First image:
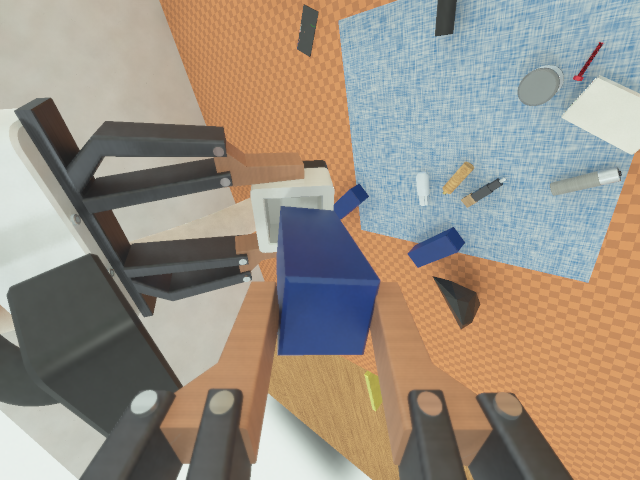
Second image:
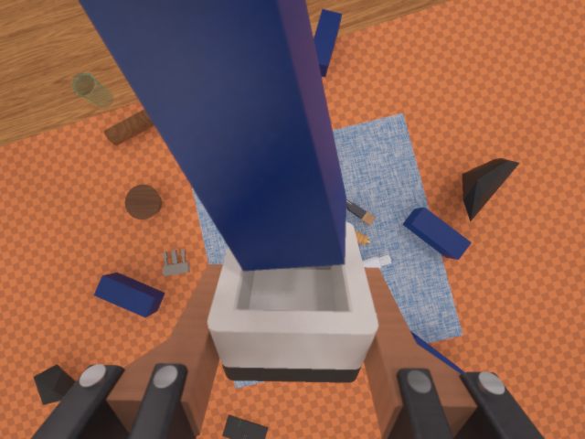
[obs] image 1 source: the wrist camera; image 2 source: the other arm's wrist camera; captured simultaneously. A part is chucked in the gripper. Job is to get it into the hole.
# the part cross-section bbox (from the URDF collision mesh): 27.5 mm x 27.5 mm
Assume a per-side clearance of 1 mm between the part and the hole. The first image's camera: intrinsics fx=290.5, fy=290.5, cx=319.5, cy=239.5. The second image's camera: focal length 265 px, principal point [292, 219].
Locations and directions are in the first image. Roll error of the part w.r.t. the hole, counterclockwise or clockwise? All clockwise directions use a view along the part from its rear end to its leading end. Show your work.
Across its leading end, its midline runs from [280, 230] to [327, 234]
Matched to the hole, that would run from [280, 234] to [327, 230]
So it's rolled about 9° clockwise
=> clockwise
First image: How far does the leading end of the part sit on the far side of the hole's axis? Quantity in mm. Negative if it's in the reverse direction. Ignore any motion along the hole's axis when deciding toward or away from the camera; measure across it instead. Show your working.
The first image: leading end at [304, 232], hole at [294, 221]
The second image: leading end at [300, 234], hole at [293, 265]
Let g be the gap along the axis, d the offset away from the first image's camera, and s the offset to the right in the first image
s ≈ 4.7 mm
In the first image it looks 6.3 mm out along the axis: 0.59 g + 0.81 d - 0.02 s = 6.3
In the second image it looks 1.7 mm across the axis (right is positive): 1.0 d - 0.07 s = 1.7
Solving: g = 8.1 mm, d = 2.0 mm
=> +2.0
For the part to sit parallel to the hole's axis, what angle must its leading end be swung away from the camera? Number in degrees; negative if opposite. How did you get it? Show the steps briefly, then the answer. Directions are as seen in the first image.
If it were straight, the part would be seen about 38° from end-on
It's seen about 21° from end-on
Its rear end leans 38 - 21 = 17° toward the camera, so its leading end points away from the camera
=> -17
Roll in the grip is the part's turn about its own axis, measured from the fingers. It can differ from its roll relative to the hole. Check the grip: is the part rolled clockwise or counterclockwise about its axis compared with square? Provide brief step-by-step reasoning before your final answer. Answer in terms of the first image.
Across its leading end, its midline runs from [280, 230] to [327, 234]
Square in the fingers, that would run from [280, 233] to [327, 231]
So it's rolled about 7° clockwise
=> clockwise
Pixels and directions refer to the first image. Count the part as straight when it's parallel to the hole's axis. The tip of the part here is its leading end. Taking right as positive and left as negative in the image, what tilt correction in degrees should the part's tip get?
2°
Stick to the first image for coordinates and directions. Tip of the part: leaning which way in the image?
Left
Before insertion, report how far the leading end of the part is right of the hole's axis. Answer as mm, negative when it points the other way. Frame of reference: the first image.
+4.7
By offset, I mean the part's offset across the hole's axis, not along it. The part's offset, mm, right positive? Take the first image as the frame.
4.7 mm
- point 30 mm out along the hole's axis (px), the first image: [298, 259]
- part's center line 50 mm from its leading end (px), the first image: [317, 279]
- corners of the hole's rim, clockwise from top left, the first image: [264, 199], [321, 196], [321, 240], [269, 244]
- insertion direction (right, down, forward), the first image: [-0.12, -0.64, 0.76]
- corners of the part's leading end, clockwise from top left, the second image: [270, 213], [343, 203], [341, 264], [250, 270]
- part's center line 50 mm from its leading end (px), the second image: [227, 39]
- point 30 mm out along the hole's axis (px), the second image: [296, 178]
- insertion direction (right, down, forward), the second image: [-0.02, 0.77, 0.63]
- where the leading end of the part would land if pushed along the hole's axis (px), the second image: [299, 253]
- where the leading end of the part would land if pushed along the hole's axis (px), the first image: [303, 223]
